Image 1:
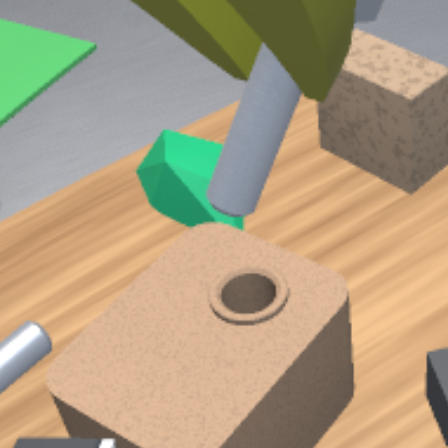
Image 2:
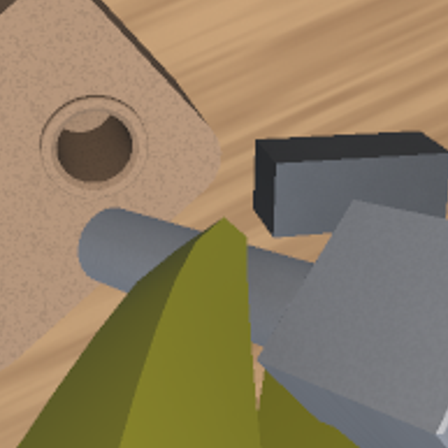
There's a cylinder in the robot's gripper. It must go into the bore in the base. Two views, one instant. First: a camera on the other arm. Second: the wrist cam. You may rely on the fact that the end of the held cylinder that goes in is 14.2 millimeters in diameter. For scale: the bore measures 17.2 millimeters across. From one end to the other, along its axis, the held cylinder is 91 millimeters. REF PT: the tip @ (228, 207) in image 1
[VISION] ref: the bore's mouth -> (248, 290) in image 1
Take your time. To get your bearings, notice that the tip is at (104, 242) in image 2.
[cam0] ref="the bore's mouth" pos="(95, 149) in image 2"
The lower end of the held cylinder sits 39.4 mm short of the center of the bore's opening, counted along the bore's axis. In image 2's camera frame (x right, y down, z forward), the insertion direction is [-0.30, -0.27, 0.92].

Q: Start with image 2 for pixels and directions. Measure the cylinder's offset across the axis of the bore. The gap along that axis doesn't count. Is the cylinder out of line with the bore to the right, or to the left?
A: left

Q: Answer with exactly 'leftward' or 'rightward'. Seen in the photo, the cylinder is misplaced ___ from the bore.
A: leftward

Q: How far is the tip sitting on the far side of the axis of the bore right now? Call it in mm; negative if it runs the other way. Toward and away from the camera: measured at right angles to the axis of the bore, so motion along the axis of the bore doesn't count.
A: 5.0

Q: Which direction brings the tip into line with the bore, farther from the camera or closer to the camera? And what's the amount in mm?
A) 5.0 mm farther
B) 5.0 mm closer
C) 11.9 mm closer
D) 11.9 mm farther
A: B

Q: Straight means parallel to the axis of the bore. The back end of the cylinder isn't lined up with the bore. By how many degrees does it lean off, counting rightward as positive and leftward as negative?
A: +29°

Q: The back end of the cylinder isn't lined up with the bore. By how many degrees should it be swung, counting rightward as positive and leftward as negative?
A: -29°

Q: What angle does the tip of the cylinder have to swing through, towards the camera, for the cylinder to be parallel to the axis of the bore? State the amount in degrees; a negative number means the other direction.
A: 2

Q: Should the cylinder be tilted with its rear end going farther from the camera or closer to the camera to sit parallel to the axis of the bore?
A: farther
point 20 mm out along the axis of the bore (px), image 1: (240, 243)
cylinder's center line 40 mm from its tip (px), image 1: (278, 77)
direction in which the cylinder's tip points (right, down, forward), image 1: [-0.37, 0.76, 0.54]
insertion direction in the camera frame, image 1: [0.05, 0.62, 0.78]
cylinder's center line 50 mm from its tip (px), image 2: (290, 305)
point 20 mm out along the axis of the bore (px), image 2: (104, 179)
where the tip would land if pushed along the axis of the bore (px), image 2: (86, 173)
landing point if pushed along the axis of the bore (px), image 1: (245, 304)
